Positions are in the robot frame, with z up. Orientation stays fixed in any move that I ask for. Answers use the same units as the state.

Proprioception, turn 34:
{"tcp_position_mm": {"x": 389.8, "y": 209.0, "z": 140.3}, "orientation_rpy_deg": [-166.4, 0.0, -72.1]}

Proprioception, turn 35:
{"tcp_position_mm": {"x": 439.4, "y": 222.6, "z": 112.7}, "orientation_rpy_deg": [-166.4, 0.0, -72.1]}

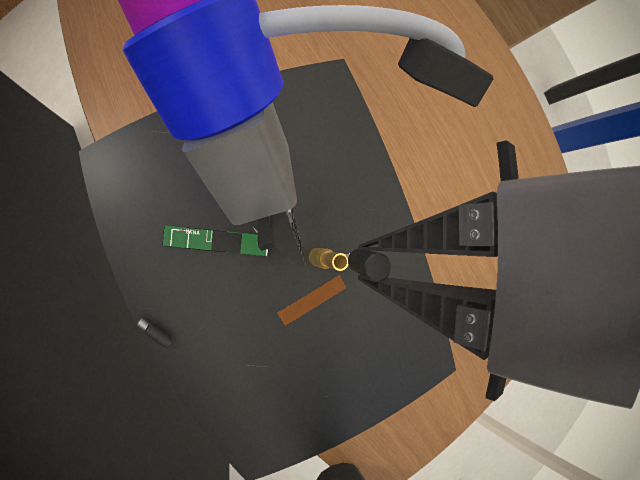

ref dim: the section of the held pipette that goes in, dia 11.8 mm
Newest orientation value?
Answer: [-166.4, 0.0, -72.1]

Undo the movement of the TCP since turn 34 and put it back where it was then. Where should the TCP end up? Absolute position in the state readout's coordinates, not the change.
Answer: {"x": 389.8, "y": 209.0, "z": 140.3}
